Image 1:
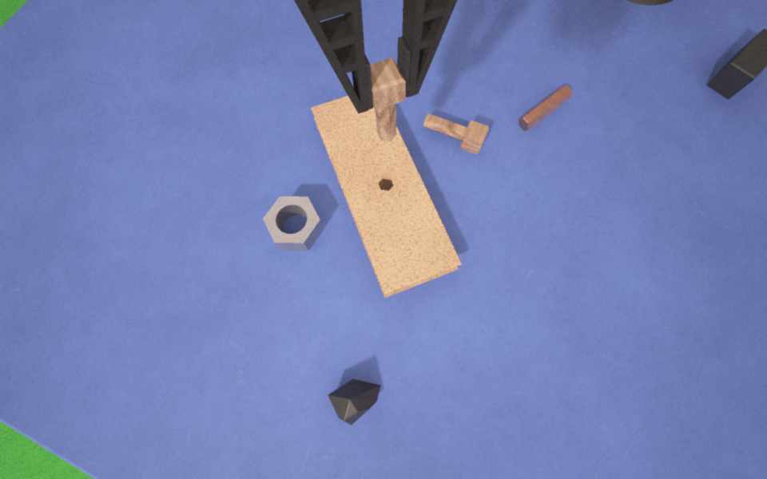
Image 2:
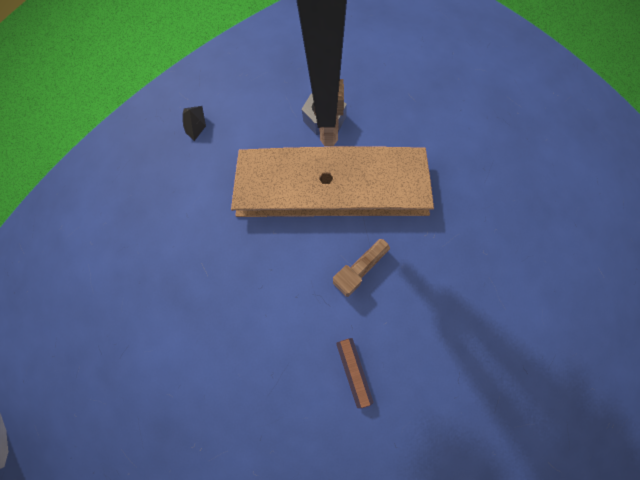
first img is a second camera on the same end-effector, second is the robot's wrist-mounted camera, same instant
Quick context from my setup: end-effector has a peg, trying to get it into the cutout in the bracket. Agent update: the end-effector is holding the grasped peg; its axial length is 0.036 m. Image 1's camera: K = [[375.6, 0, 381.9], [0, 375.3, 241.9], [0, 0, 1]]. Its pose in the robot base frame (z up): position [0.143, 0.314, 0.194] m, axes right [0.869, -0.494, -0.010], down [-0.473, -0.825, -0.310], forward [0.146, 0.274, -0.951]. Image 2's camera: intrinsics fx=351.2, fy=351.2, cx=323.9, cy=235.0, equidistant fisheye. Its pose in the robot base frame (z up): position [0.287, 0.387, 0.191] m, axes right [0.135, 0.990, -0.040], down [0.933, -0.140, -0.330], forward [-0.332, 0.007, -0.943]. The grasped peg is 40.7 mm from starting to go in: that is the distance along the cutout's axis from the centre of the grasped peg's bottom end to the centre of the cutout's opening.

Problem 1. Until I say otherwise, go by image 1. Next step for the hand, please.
Tilt the peg's upper end 2° right, pivoting on its tip. Shift the peg 3.2 mm toward the camera. Then slide it straight in.
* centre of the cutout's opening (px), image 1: x=385, y=183
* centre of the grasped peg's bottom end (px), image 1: x=386, y=134
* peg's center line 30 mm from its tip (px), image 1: x=383, y=84
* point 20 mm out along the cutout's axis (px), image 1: x=385, y=164
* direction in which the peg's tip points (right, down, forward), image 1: [0.05, 0.32, 0.94]
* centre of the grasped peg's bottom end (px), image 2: x=328, y=140
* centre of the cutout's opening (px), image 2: x=326, y=178
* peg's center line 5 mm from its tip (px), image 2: x=328, y=134
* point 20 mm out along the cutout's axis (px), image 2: x=324, y=160
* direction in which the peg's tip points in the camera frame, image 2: [0.01, 0.36, 0.93]
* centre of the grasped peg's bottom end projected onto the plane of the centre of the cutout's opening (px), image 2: x=330, y=180
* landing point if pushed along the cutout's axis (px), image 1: x=386, y=178
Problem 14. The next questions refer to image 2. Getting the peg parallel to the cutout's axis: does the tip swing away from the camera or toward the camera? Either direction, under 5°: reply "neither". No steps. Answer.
neither
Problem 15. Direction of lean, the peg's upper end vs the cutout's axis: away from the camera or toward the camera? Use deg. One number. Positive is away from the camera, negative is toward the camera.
2
